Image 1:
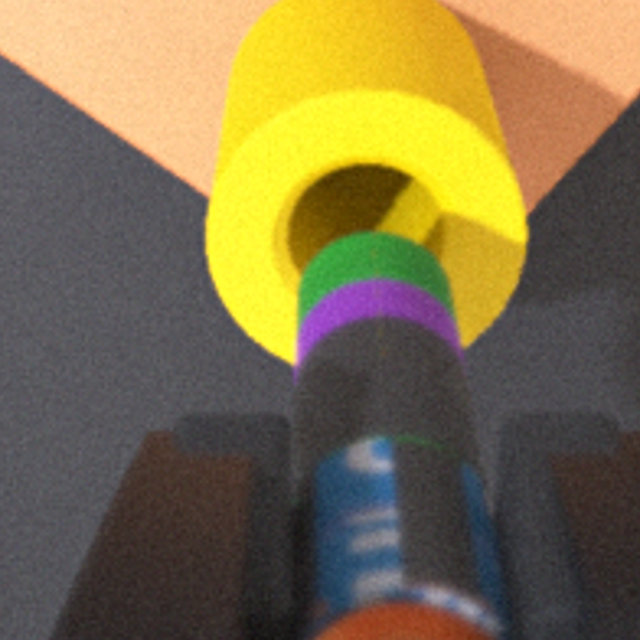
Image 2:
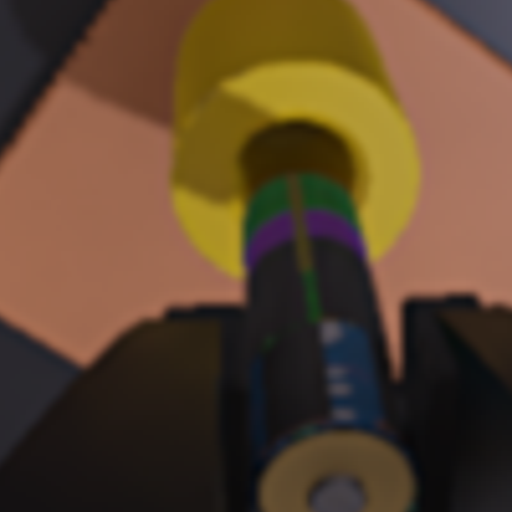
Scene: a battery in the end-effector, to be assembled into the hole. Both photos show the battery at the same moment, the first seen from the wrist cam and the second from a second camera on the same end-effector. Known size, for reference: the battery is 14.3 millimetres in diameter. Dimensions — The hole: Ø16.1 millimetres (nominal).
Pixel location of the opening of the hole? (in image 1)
(366, 243)

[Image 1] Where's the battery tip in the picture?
(373, 299)

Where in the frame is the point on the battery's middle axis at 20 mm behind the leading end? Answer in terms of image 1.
(383, 418)

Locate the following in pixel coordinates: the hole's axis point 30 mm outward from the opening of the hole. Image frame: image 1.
(378, 405)

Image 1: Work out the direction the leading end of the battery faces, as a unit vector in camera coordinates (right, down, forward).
[0.00, -0.43, 0.90]

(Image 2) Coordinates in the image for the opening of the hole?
(295, 181)

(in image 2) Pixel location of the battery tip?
(300, 227)

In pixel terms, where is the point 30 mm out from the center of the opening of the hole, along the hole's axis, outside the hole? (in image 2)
(313, 299)

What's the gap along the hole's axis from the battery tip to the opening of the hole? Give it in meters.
0.0124 m

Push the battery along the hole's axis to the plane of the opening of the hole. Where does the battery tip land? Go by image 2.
(293, 183)

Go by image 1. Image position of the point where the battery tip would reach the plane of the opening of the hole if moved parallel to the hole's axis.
(369, 240)

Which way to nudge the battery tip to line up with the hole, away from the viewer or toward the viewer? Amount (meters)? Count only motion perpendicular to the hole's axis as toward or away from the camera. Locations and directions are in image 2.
0.0003 m toward
